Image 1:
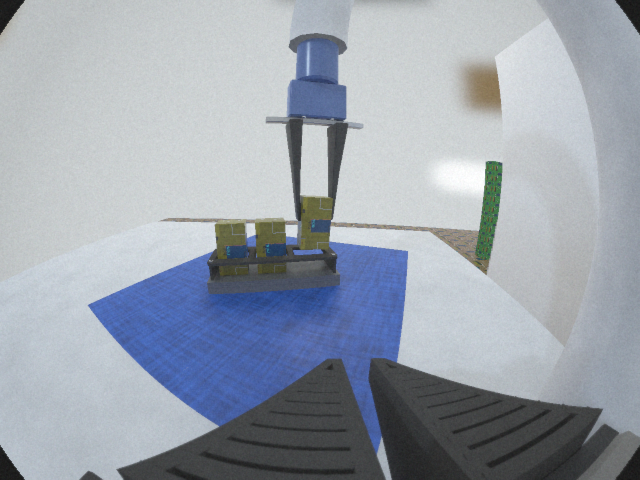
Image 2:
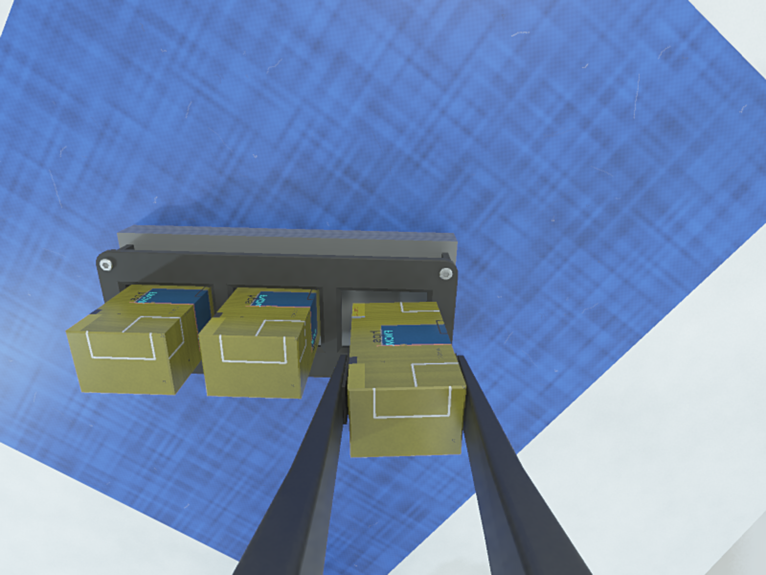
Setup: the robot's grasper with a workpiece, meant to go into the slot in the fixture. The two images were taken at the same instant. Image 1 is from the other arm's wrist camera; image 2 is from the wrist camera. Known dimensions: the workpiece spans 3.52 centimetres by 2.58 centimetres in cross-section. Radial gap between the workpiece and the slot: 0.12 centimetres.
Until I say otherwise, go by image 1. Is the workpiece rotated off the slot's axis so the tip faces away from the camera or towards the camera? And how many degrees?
Towards, 1°
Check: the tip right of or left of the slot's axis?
Right
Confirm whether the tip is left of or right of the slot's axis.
Right
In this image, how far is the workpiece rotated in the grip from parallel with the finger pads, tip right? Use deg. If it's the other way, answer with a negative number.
-3
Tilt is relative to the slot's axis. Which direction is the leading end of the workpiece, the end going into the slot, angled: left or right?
left
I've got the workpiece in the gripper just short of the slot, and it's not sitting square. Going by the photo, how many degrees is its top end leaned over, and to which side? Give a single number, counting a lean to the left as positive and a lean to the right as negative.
-3°
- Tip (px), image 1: (312, 246)
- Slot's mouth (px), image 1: (308, 250)
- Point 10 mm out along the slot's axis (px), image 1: (308, 242)
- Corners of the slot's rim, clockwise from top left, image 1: (292, 247), (320, 246), (325, 252), (295, 254)
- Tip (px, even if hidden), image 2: (394, 329)
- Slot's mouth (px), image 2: (383, 322)
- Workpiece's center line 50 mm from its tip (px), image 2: (403, 398)
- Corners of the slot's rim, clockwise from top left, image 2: (340, 291), (427, 294), (424, 351), (341, 349)
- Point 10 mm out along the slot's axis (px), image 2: (383, 332)
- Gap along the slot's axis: 4.6 mm
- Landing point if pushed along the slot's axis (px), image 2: (394, 324)
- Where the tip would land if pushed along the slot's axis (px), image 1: (312, 250)
